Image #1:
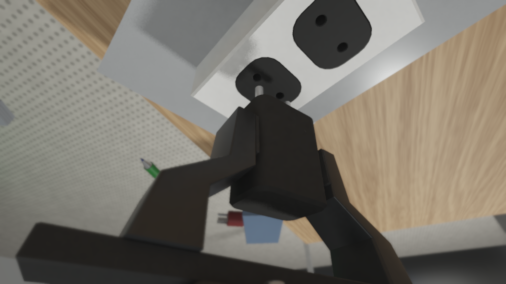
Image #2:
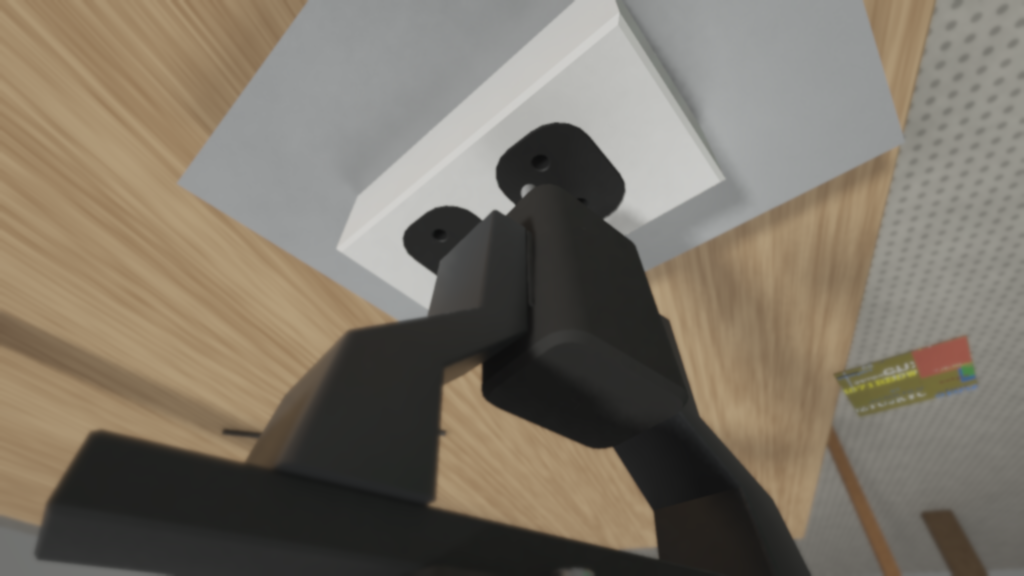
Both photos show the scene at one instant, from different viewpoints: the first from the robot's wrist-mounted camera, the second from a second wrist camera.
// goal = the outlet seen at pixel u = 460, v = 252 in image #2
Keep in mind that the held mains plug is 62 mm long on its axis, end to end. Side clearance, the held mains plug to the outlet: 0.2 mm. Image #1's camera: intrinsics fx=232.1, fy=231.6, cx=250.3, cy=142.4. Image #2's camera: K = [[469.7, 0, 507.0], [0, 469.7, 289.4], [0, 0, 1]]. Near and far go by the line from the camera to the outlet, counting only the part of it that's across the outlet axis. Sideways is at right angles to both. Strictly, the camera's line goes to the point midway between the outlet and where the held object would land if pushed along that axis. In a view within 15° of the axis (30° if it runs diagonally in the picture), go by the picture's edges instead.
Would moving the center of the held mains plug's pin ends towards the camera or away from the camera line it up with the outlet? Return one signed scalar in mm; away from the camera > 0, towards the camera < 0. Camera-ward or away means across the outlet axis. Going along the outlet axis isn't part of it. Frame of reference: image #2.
27.8

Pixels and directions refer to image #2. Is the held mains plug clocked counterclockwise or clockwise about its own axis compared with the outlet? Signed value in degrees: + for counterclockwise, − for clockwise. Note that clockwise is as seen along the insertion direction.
9

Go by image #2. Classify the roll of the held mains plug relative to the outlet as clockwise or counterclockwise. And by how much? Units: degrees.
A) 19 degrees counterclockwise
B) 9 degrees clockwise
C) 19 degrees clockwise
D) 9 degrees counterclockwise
D

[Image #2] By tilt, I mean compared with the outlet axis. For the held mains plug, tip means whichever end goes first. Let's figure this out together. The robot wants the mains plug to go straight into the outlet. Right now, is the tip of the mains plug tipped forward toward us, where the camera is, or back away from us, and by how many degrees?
Back away from us, 4 degrees.

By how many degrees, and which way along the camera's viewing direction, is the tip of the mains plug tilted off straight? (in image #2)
4° away from the camera

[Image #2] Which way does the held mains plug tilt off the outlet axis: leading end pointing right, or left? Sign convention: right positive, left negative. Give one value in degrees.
-3

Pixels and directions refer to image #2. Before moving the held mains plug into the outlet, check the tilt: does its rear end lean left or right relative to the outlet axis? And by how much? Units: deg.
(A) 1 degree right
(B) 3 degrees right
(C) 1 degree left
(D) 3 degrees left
B

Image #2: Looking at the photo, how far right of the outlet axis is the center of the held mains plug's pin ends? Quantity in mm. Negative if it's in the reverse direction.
27.8

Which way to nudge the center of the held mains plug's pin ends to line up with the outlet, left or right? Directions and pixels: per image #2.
Left

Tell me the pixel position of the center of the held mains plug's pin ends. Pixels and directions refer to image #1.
(273, 95)

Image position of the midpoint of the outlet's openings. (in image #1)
(332, 34)

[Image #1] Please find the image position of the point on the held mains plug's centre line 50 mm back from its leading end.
(276, 179)

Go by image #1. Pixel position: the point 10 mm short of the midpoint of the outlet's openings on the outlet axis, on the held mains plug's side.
(337, 45)

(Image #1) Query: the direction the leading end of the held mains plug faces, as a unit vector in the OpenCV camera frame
[0.03, -0.82, 0.57]

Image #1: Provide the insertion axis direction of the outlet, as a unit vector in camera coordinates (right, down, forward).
[-0.02, -0.78, 0.63]

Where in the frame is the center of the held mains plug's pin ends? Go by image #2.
(555, 209)

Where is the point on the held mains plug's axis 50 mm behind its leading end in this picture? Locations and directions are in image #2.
(578, 349)

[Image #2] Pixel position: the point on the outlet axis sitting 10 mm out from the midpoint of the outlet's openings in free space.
(457, 273)

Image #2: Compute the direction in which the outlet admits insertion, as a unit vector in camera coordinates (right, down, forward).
[0.03, -0.74, 0.67]

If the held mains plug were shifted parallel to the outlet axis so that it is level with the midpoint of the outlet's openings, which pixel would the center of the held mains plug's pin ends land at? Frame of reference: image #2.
(554, 188)

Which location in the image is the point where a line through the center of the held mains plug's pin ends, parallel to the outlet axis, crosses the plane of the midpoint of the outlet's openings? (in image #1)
(272, 85)
